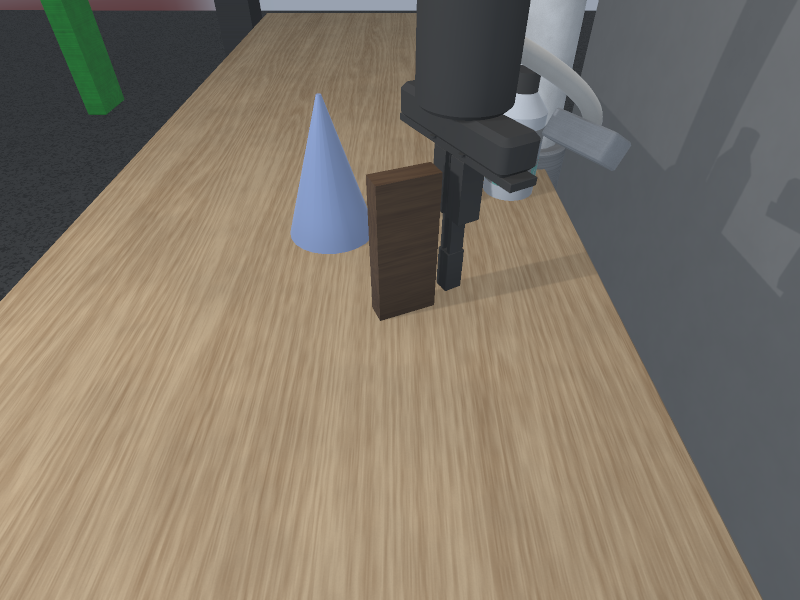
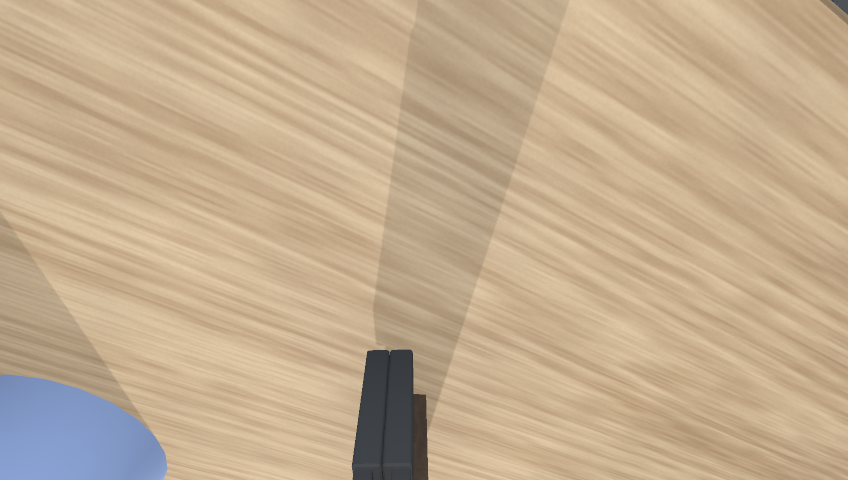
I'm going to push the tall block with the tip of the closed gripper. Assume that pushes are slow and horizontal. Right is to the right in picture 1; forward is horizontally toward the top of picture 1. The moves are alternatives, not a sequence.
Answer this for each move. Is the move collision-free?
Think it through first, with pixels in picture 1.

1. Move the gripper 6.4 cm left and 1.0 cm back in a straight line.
Path of the gripper's tip: [448, 284] to [371, 291]
Height above the table: 0.6 cm to 0.6 cm
After 1.2 cm, a finger hits the tall block at [431, 208].
Answer: No.

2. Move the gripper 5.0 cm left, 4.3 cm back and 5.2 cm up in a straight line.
Path of the gripper's tip: [448, 284] to [386, 265]
Height above the table: 0.6 cm to 5.8 cm
After 1.3 cm, a finger hits the tall block at [429, 194].
Answer: No.
